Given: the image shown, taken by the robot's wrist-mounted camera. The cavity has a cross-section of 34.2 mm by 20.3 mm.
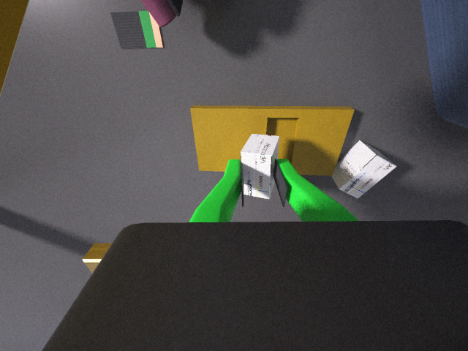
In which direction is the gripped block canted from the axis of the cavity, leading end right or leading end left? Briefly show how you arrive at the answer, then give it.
Leading end at [264, 156]
20 mm back along its center line: [257, 174]
If it were straight, that would be at [266, 173]
The difference has a component of 9.3 px left
At about 1.78 px/mm, that's 9.3 / 1.78 = 5.2 mm
Its tail end leans asin(5.2 / 20) = 15° that way, so its leading end points right
Final answer: right
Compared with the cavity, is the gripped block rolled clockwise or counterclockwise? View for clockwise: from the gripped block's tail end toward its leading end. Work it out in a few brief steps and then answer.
Across its leading end, its midline runs from [253, 154] to [277, 157]
Matched to the cavity, that would run from [253, 154] to [277, 158]
So it's rolled about 2° counterclockwise
Final answer: counterclockwise
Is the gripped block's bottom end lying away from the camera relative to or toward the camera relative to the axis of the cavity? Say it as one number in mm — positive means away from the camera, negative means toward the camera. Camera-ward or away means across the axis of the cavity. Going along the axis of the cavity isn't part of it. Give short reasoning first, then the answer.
Leading end at [264, 156], cavity at [280, 142]
Gap along the axis ≈ 14.5 mm
Pushed straight in, it lands at [264, 146]
Its miss has a component of 1.3 px away from the camera
Scale that way ≈ 1.29 px/mm
Offset = 1.3 / 1.29 = 1.0 mm
Final answer: 1.0
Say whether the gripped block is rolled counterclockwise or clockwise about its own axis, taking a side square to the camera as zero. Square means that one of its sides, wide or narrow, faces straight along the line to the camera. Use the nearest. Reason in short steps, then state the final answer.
Across its leading end, its midline runs from [253, 154] to [277, 157]
Square to the camera, that would run from [253, 151] to [276, 160]
So it's rolled about 18° counterclockwise
Final answer: counterclockwise
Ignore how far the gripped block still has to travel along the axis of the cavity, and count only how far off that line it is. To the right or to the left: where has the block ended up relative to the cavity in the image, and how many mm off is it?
To the left, 11.4 mm
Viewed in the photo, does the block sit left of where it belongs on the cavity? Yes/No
Yes
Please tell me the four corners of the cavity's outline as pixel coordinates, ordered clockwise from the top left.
[267, 117], [299, 117], [291, 163], [263, 162]
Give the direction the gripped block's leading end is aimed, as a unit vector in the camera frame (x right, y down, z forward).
[0.34, -0.59, 0.73]
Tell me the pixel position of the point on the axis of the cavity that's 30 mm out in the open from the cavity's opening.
[285, 164]
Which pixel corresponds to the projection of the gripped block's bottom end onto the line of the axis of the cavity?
[282, 151]
